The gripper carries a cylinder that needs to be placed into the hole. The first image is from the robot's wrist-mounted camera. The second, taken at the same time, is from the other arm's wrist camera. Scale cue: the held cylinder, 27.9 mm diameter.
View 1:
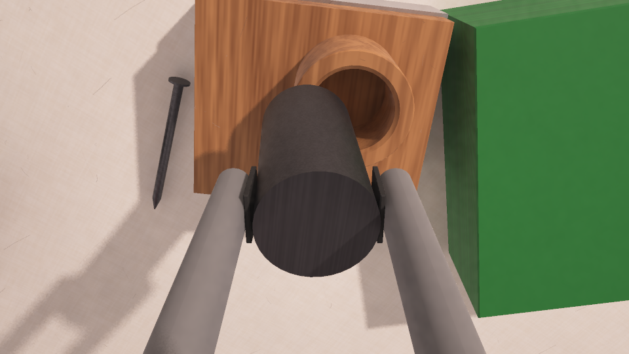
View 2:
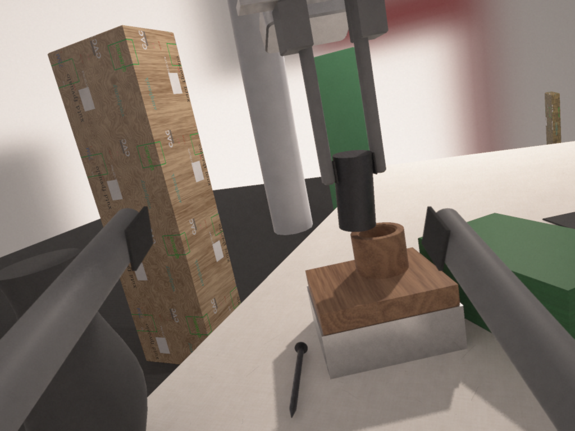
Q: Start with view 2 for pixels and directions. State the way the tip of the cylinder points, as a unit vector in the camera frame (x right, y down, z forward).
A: [0.13, 0.94, 0.31]

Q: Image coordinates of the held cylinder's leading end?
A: (357, 225)

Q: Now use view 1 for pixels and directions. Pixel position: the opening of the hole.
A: (352, 112)

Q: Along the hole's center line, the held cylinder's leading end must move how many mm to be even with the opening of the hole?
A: 8.6 mm

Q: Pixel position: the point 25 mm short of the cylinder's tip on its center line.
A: (310, 164)

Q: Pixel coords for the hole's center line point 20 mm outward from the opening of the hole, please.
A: (357, 133)

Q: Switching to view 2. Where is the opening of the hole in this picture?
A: (376, 230)

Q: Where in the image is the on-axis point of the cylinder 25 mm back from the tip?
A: (354, 193)

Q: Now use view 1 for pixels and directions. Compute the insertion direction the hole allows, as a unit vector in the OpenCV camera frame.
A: [0.00, -0.42, 0.91]

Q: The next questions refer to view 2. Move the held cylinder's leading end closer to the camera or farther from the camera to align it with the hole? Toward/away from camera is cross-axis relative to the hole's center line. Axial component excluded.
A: Farther

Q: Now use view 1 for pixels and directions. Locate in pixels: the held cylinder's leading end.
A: (306, 127)

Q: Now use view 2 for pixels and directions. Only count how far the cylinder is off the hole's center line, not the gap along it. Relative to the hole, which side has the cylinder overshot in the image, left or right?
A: Left

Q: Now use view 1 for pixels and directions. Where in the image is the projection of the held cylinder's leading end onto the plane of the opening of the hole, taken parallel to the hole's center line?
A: (306, 118)

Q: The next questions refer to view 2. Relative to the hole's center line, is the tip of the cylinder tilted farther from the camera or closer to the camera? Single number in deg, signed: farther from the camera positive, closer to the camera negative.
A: 3

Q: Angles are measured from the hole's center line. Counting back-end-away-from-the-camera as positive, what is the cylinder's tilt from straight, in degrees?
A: -3 degrees

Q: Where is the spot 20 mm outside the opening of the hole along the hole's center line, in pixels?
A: (372, 205)

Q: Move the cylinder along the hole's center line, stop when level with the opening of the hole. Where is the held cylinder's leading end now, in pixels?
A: (359, 235)

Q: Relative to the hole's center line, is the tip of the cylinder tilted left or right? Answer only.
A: Left

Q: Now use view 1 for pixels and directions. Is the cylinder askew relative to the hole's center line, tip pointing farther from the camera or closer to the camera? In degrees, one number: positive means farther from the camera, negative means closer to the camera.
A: -5
